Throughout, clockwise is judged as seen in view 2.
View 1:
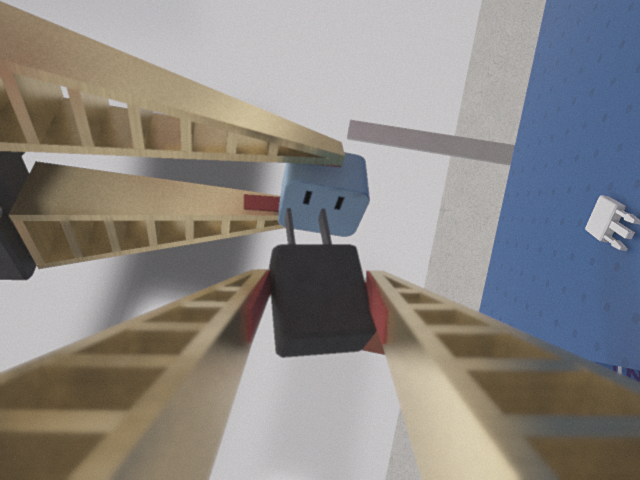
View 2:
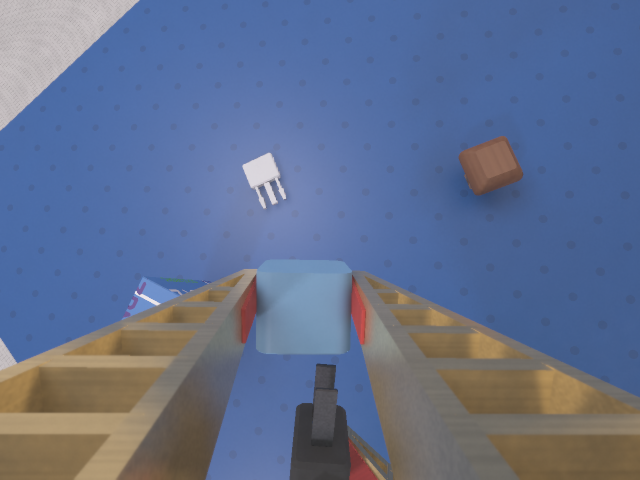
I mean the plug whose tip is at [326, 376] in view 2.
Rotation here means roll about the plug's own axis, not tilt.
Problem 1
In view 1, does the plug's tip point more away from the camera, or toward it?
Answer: Away
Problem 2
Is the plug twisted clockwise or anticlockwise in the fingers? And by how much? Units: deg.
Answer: Anticlockwise, 11°
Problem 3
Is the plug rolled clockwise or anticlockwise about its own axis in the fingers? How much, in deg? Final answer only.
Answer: Anticlockwise, 11°
